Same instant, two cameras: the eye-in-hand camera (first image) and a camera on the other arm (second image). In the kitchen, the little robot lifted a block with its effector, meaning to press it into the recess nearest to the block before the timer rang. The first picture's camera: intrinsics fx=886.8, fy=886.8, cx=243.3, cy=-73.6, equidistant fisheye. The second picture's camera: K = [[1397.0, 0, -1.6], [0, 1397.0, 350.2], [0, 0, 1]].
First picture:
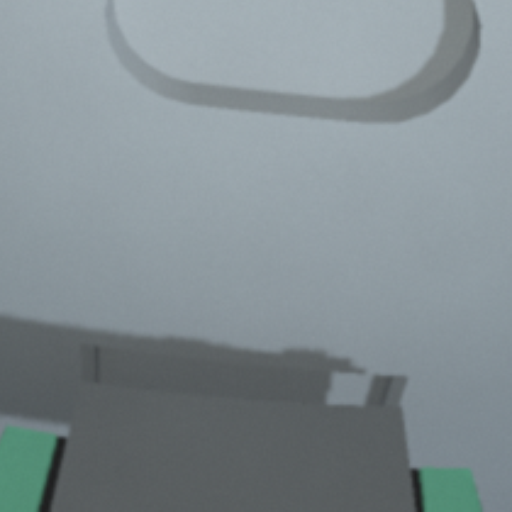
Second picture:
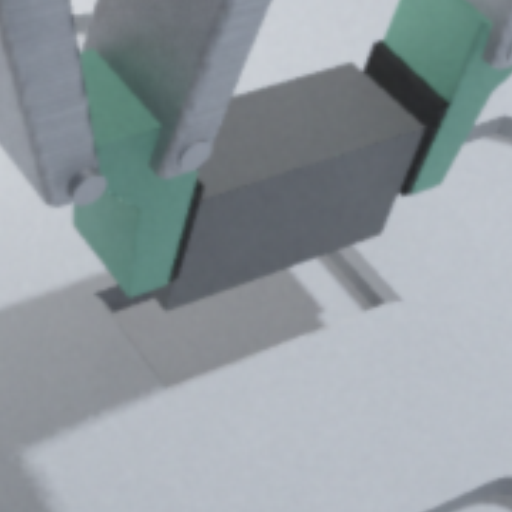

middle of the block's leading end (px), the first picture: [236, 437]
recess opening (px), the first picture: [238, 409]
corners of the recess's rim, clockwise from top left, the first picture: [92, 352], [394, 383], [370, 453], [94, 425]
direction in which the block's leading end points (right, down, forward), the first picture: [0.03, -0.33, 0.94]
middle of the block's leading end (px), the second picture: [244, 236]
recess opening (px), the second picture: [250, 296]
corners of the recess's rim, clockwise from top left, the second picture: [108, 297], [321, 222], [389, 296], [170, 380]
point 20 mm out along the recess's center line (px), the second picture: [283, 203]
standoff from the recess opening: 9 mm
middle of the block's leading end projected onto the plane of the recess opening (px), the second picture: [231, 275]
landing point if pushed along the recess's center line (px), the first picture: [240, 388]
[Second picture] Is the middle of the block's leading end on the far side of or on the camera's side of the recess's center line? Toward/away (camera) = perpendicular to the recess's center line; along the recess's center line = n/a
far side
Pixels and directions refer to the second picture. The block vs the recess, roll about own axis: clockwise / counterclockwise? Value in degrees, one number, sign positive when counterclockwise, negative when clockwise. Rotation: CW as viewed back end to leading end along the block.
1
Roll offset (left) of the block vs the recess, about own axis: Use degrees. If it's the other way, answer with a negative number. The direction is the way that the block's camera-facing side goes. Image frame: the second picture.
-1
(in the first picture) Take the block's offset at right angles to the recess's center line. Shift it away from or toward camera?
Away
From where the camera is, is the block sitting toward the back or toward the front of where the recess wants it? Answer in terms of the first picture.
front
